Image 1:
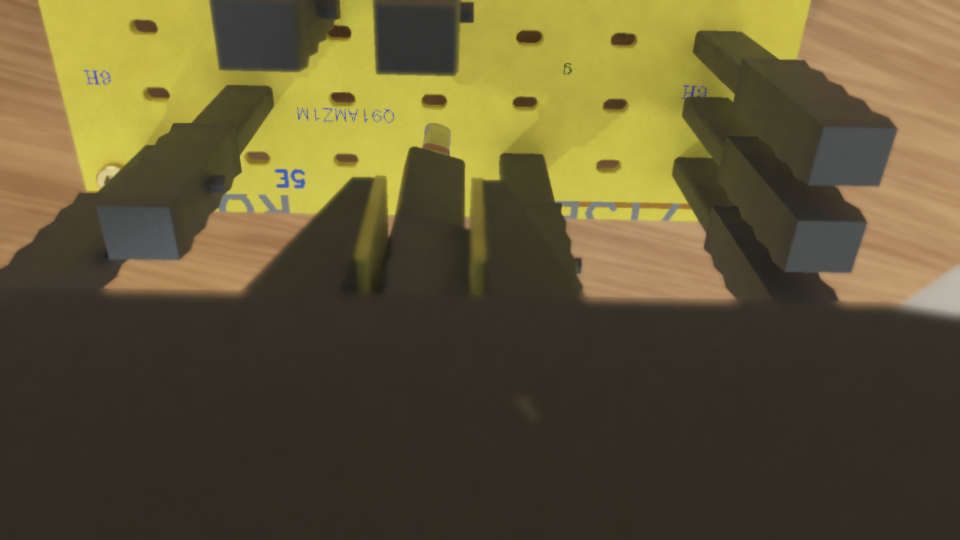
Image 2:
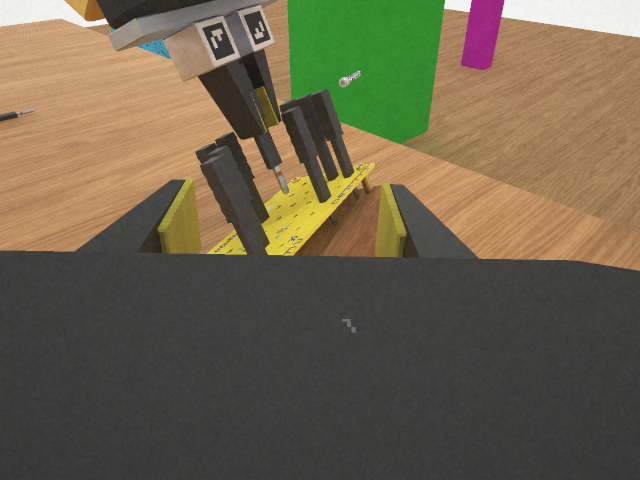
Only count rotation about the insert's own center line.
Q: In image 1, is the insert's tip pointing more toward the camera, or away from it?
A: Away

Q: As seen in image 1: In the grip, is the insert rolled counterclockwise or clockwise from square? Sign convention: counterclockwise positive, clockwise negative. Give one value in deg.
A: -15
